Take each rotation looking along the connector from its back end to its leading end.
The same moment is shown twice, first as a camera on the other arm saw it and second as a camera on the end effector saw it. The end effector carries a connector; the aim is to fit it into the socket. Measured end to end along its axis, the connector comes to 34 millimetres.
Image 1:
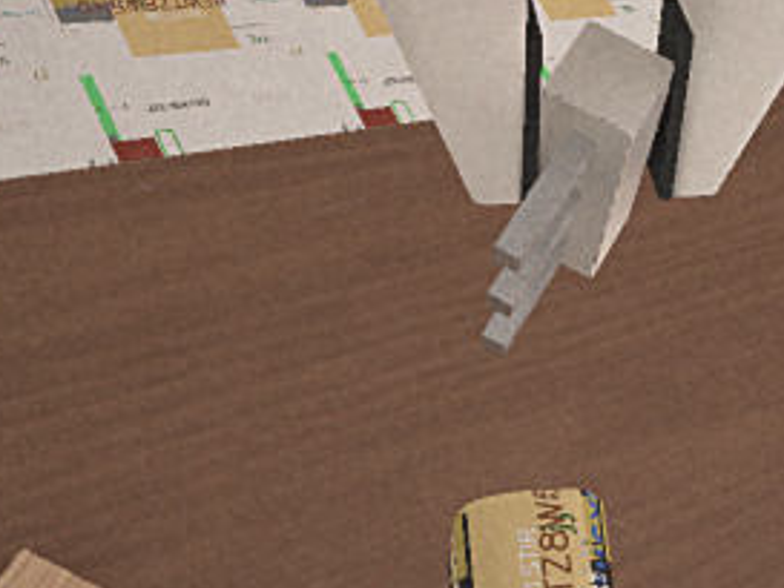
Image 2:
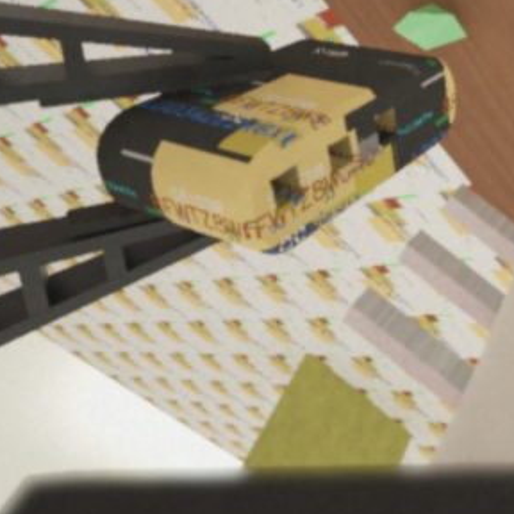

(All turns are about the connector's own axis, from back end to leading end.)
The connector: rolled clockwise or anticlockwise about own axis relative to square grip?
anticlockwise

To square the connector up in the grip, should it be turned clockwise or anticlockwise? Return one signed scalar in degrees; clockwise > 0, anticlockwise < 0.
2
